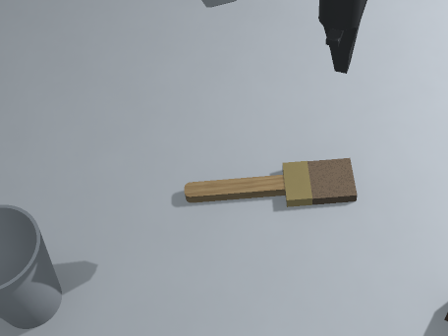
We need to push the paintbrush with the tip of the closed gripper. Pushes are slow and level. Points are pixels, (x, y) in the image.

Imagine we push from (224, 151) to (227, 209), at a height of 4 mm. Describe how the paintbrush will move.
It slides, and turns counterclockwise by about 25° (seen from above).

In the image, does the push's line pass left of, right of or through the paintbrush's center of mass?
Left of it

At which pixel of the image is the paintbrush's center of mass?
(285, 184)

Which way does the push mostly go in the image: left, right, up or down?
down
